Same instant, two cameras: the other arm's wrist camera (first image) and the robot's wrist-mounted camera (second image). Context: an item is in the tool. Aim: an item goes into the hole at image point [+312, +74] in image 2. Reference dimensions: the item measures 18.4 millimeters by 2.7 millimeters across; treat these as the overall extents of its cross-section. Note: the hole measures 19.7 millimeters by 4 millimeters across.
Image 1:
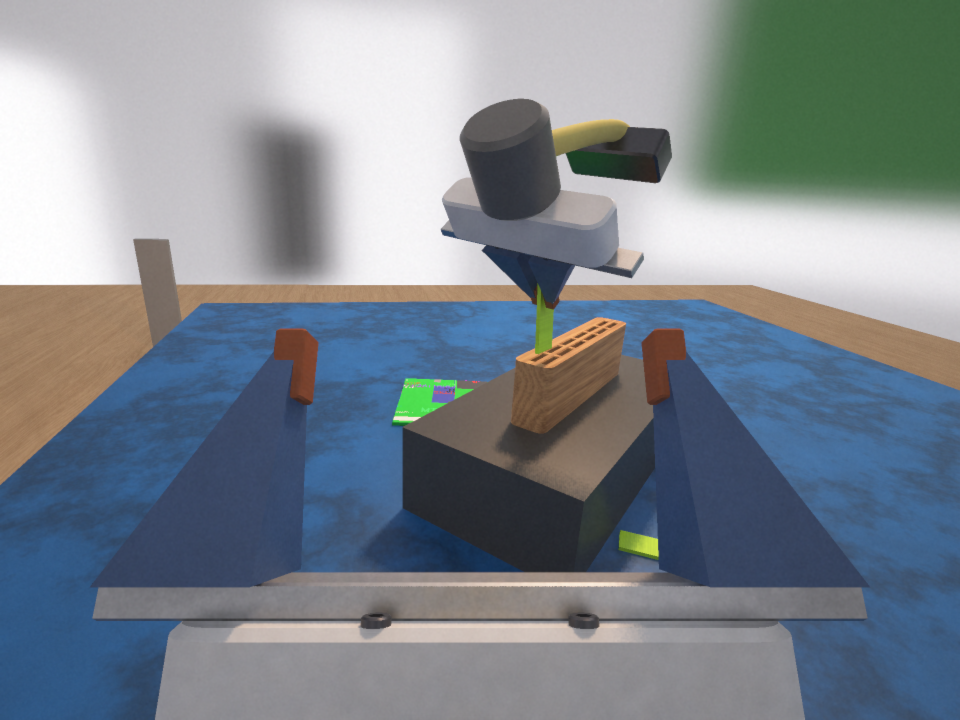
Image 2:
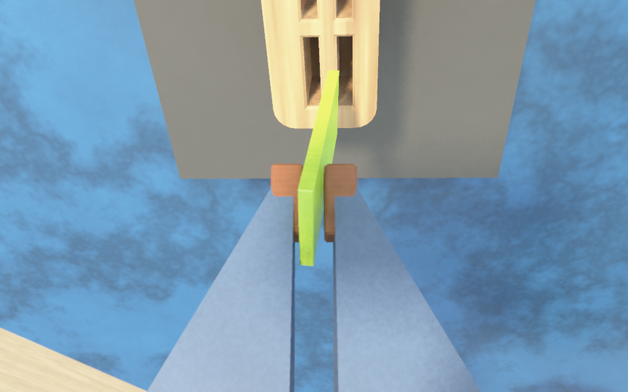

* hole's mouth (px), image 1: (538, 357)
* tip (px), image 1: (543, 350)
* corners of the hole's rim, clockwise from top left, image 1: (529, 360), (542, 353), (547, 354), (534, 361)
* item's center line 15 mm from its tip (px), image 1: (544, 329)
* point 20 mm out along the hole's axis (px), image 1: (541, 329)
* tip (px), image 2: (332, 103)
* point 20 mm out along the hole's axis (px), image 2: (306, 110)
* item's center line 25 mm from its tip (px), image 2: (322, 155)
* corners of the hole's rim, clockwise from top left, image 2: (302, 38), (318, 37), (321, 107), (307, 107)
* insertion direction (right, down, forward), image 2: [0.06, -0.61, 0.79]
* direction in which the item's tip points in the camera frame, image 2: [0.13, -0.61, 0.79]
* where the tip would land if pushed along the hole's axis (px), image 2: (333, 90)
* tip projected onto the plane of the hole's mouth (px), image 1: (542, 360)

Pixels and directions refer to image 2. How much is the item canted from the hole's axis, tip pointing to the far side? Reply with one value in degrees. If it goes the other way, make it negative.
0.1

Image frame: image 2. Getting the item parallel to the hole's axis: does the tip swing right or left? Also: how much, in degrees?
3.7 degrees left

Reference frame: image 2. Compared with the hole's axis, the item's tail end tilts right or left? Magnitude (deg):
3.7 degrees left

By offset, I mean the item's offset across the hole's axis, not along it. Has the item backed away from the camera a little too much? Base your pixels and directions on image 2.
Yes

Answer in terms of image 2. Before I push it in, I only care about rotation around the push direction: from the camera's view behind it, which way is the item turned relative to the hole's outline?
Clockwise

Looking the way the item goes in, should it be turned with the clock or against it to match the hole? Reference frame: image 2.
Against it

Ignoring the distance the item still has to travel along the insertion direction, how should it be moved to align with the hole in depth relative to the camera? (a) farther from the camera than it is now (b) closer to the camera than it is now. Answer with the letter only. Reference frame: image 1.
a

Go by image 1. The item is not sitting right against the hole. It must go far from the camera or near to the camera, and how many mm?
Far from the camera, by 6.9 mm.

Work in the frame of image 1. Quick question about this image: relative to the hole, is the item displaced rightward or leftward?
It's displaced rightward.

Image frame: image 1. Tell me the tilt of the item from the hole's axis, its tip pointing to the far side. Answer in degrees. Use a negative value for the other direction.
-2.1

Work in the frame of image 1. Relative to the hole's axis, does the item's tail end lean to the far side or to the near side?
far side
